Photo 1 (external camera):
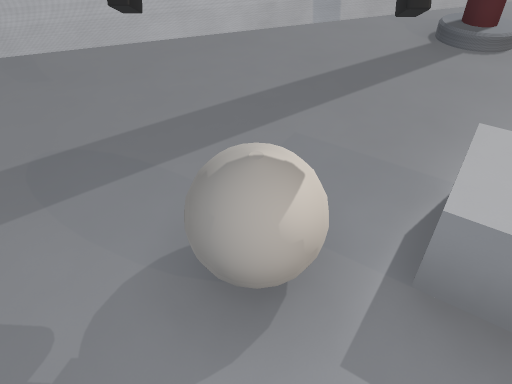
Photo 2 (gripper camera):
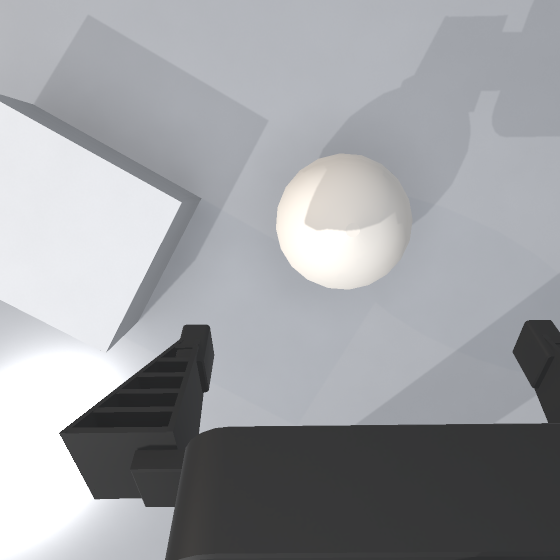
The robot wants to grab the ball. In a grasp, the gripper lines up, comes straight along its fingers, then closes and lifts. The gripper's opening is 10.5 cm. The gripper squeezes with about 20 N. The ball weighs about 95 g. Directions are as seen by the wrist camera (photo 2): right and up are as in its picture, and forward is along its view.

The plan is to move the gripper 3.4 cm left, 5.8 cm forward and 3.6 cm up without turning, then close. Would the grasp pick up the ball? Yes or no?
No
